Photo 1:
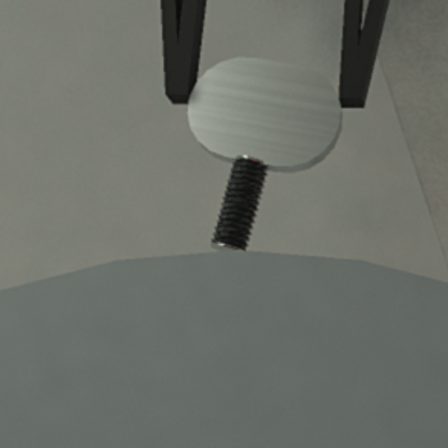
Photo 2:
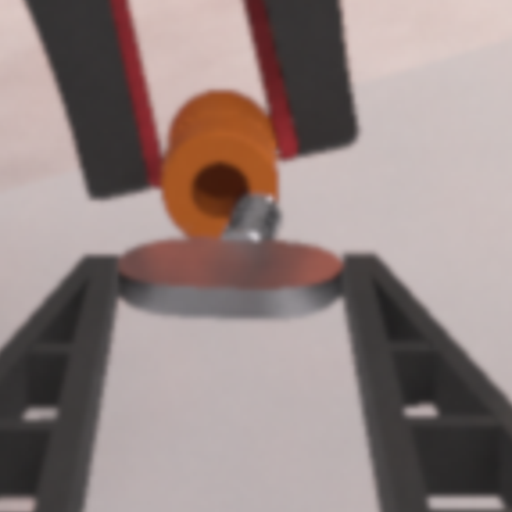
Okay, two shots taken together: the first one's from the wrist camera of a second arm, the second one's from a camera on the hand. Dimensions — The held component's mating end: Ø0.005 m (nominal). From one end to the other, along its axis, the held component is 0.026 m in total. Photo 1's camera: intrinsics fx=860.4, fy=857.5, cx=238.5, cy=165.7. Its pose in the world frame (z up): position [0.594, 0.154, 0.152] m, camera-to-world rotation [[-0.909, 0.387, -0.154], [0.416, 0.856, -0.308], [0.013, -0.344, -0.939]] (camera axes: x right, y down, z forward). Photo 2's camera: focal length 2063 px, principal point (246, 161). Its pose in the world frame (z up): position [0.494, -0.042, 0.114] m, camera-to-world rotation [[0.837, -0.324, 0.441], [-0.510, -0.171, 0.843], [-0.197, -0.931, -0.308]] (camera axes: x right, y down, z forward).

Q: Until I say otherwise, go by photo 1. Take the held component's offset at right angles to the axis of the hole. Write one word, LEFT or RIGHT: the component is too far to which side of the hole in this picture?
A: LEFT

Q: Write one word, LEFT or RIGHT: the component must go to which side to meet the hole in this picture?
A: RIGHT

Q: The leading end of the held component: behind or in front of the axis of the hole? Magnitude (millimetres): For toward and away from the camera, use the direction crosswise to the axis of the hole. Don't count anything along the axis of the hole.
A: Behind, 2 mm
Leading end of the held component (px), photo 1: (228, 250)
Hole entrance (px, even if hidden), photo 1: (251, 313)
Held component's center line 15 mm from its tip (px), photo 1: (257, 141)
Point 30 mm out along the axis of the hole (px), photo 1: (271, 84)
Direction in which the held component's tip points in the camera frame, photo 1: [-0.25, 0.93, -0.26]
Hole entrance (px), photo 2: (220, 190)
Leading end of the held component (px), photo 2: (258, 217)
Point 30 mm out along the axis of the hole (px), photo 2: (219, 273)
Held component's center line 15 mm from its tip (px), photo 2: (235, 264)
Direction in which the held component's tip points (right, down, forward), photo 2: [0.15, -0.27, 0.95]
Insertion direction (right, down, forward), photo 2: [-0.01, -0.23, 0.97]
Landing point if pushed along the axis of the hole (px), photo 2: (257, 197)
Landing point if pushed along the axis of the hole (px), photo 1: (222, 312)
